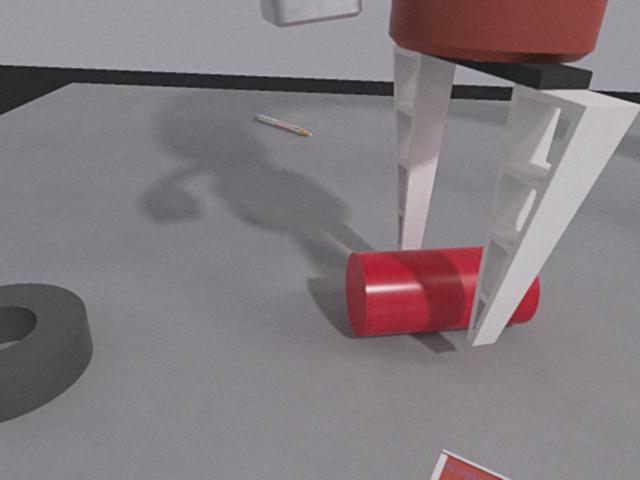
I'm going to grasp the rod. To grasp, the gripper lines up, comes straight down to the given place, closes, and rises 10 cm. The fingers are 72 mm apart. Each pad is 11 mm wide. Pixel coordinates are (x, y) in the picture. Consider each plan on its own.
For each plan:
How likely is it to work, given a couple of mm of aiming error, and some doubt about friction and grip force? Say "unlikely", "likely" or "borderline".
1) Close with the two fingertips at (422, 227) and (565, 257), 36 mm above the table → unlikely
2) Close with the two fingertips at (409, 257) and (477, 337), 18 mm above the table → likely
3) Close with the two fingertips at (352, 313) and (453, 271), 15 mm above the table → unlikely
